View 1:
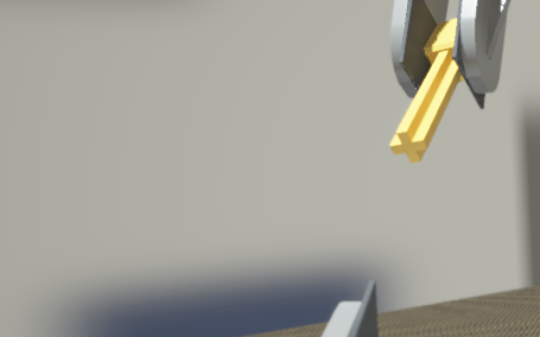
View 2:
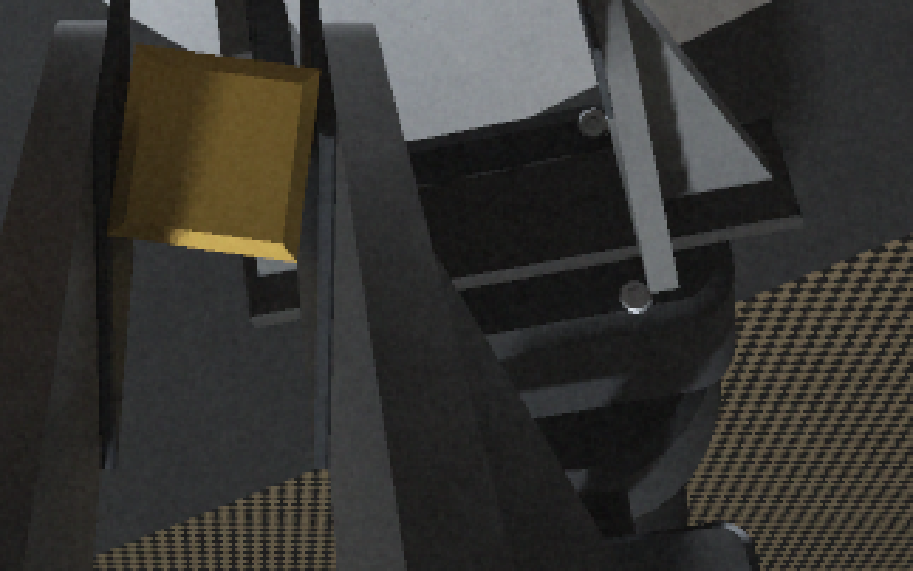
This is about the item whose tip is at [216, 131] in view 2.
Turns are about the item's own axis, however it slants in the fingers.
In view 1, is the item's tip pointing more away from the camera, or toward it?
Toward
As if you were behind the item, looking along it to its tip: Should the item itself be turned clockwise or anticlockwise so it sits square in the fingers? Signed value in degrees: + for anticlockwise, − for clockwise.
8
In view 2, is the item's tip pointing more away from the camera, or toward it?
Away
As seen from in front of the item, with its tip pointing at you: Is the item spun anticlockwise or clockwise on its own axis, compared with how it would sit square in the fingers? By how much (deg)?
8 degrees anticlockwise
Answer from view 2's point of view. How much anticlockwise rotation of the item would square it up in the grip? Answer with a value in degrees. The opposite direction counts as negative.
8
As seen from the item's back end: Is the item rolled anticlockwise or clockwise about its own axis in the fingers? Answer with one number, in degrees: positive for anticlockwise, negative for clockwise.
-8
